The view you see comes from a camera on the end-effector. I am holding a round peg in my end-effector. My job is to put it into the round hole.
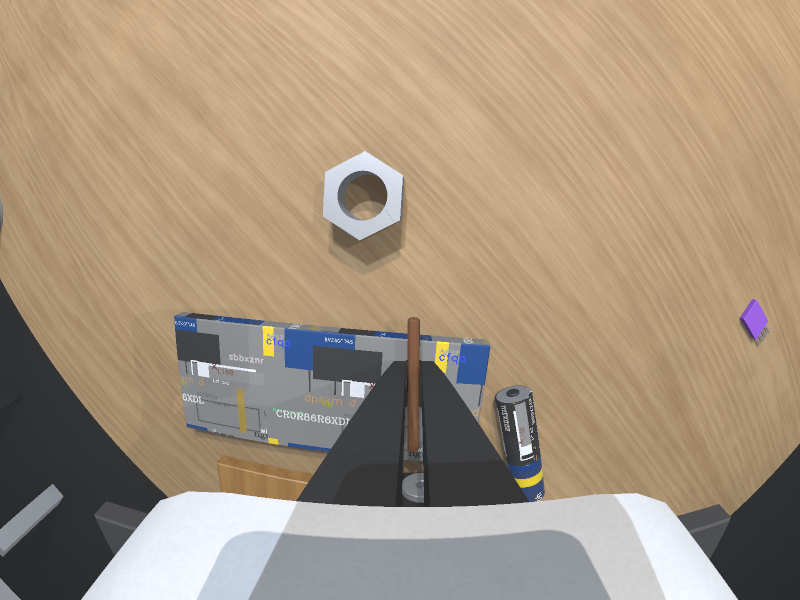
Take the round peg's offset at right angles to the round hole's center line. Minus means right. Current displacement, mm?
4 mm
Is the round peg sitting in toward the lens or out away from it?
out
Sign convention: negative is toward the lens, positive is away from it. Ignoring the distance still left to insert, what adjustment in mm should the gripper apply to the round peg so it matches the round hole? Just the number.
-2
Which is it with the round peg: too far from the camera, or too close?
Too far from the camera, 2 mm.
